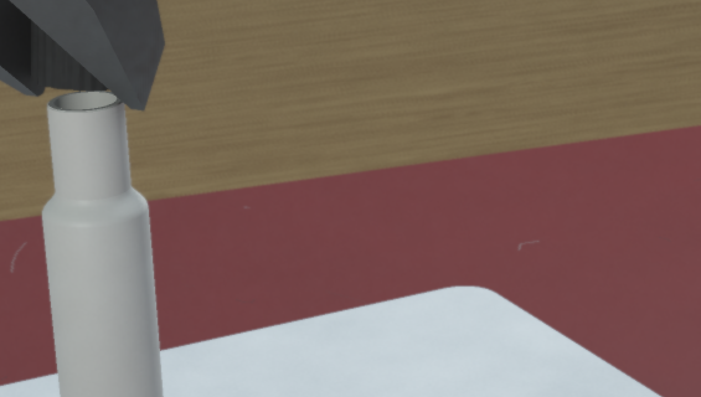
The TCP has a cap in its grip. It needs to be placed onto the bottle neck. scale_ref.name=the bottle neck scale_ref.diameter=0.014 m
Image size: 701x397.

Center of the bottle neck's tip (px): (85, 100)
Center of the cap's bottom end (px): (84, 80)
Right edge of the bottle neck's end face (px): (123, 97)
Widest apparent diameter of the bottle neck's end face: 77 px
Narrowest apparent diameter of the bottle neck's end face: 21 px
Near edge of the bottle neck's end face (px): (86, 111)
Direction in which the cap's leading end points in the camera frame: [-0.04, 0.96, 0.26]
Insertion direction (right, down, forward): [0.05, 0.94, 0.34]
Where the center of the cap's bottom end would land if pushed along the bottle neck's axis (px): (86, 98)

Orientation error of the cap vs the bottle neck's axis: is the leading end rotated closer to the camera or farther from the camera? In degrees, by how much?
Closer, 4°
